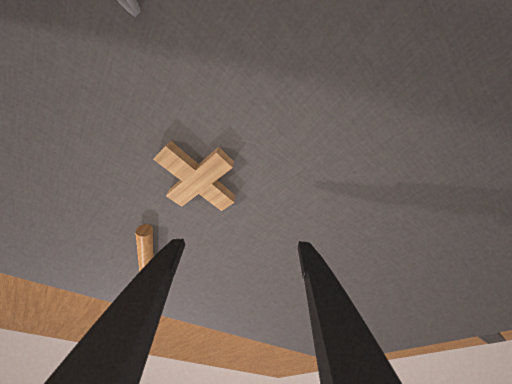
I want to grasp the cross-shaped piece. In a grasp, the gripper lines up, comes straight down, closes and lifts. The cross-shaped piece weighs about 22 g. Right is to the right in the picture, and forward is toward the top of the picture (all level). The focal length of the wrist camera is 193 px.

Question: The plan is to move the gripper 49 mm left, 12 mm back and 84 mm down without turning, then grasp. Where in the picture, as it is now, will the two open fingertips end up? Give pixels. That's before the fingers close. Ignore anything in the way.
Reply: (165, 180) and (236, 182)

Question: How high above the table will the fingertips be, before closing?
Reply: 6 mm

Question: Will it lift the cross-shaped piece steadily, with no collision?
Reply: Yes.
